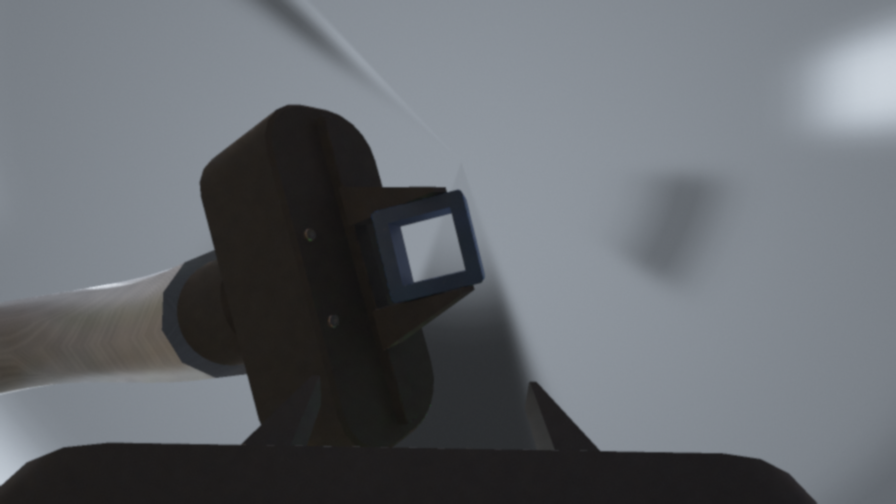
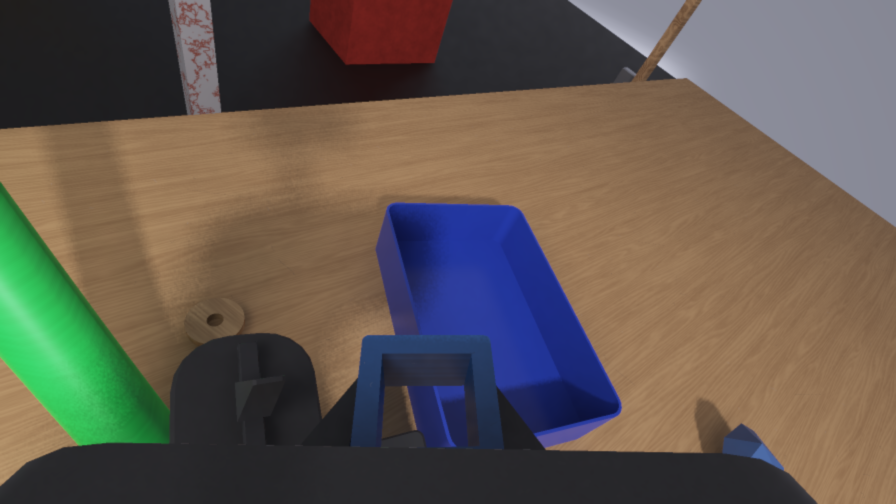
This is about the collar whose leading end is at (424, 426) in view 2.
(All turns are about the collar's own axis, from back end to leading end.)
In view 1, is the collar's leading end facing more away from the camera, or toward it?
Toward
